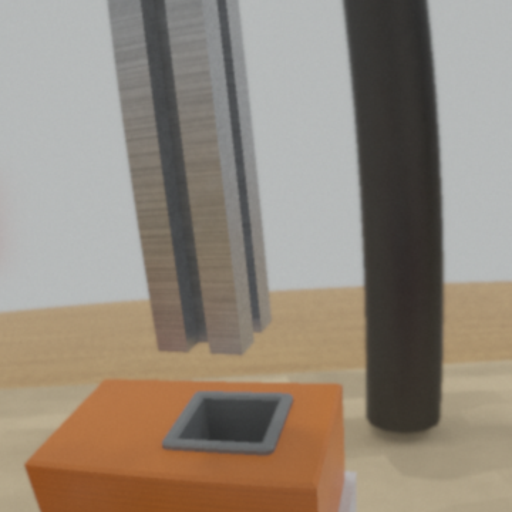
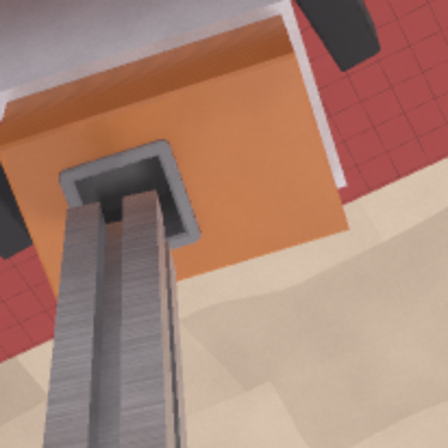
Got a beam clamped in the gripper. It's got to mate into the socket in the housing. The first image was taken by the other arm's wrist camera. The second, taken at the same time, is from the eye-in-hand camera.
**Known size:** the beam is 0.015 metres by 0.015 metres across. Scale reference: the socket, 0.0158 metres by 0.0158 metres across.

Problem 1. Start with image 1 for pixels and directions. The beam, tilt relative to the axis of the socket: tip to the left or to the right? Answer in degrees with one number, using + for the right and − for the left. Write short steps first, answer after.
Tip at x=216, y=335
50 mm back along its center line: x=179, y=35
If it were straight, that would be at x=178, y=35
The difference has a component of 1.3 px to the right
At about 6.56 px/mm, that's 1.3 / 6.56 = 0.2 mm
Its tail end leans asin(0.2 / 50) = 0° that way
So: 0

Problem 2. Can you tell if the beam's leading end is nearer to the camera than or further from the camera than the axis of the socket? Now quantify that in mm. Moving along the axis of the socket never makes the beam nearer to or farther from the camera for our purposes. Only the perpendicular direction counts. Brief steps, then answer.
Image 1: tip at x=216, y=335, socket at x=229, y=416
Image 2: tip at x=121, y=239, socket at x=130, y=208
Let g be the gap along the axis, d the offset away from image 1's camera, and s the offset to the right in image 1
s ≈ -0.3 mm
In image 1 it looks 14.1 mm out along the axis: 0.87 g + 0.49 d = 14.1
In image 2 it looks -1.4 mm across the axis (right is positive): 0.62 d - 0.78 s = -1.4
Solving: g = 17.7 mm, d = -2.6 mm
So: 2.6 mm nearer

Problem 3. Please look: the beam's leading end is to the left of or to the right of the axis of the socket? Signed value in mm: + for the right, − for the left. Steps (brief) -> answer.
Tip at x=216, y=335, socket at x=229, y=416
Gap along the axis ≈ 17.6 mm
Pushed straight in, it lands at x=228, y=424
Its miss has a component of 1.9 px to the left
Scale that way ≈ 5.38 px/mm
Offset = 1.9 / 5.38 = 0.4 mm
So: -0.4

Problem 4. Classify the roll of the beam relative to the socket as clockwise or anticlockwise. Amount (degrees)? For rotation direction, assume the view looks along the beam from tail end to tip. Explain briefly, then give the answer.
Across its tip, its midline runs from x=177, y=334 to x=258, y=337
Matched to the socket, that would run from x=176, y=335 to x=259, y=335
So it's rolled about 6° clockwise
So: 6° clockwise

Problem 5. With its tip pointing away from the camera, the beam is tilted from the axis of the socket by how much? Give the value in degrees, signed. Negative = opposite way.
0

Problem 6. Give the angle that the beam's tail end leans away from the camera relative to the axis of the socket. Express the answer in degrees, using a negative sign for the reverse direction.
0

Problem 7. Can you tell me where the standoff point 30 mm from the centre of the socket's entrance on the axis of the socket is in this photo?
x=209, y=261

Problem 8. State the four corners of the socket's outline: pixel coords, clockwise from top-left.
x=203, y=395, x=279, y=397, x=261, y=441, x=176, y=437

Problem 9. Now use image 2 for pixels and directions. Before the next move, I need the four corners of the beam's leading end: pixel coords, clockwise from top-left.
x=66, y=208, x=155, y=189, x=175, y=269, x=88, y=287

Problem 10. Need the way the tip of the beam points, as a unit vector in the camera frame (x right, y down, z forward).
[0.00, -0.37, 0.93]

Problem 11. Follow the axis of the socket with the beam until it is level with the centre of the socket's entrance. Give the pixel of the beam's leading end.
x=122, y=196
